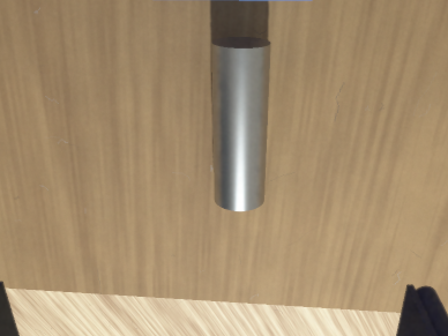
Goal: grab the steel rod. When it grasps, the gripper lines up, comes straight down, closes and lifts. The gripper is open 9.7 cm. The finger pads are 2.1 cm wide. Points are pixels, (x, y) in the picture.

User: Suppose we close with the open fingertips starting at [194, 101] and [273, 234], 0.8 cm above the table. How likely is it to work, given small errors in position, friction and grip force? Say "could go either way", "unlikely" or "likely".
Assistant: could go either way
